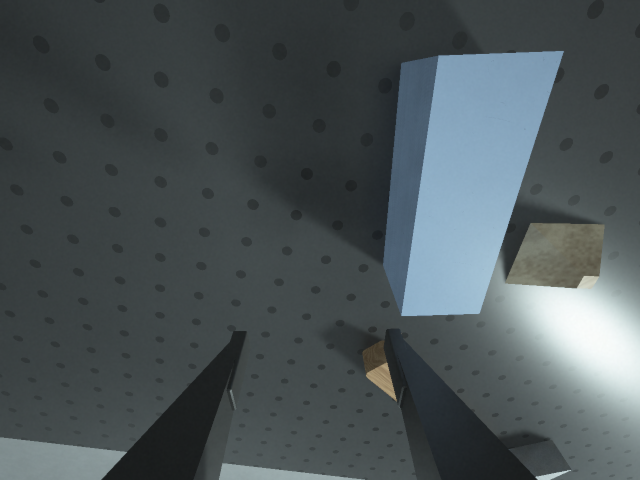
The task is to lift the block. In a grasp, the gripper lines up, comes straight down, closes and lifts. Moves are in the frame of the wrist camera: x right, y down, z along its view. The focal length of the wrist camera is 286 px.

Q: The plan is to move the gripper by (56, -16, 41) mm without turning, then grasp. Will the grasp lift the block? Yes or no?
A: No

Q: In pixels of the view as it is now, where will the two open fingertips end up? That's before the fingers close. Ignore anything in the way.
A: (358, 289) and (461, 287)

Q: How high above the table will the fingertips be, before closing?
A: 12 mm
